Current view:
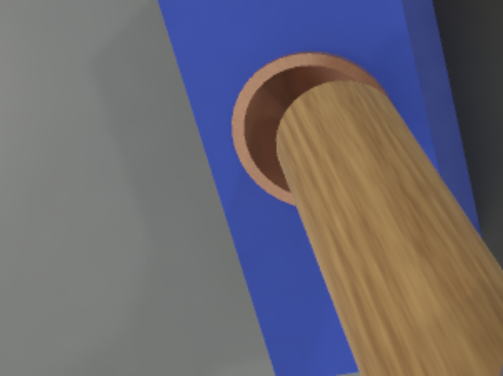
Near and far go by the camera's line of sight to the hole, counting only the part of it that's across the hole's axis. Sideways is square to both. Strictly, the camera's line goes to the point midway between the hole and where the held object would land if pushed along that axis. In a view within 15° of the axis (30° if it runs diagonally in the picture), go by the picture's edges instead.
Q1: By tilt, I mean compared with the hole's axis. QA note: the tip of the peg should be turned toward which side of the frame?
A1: Right

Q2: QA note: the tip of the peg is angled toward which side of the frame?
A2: Left

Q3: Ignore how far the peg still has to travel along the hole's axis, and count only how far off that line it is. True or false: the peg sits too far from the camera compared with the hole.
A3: False

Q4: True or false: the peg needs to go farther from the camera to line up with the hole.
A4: True

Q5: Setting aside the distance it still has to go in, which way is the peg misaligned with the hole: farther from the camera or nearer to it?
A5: Nearer

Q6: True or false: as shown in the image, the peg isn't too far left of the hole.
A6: True

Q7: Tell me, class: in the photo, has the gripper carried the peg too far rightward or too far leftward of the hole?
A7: It has carried it too far rightward.

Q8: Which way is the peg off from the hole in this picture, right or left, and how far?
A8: Right, 5.2 mm
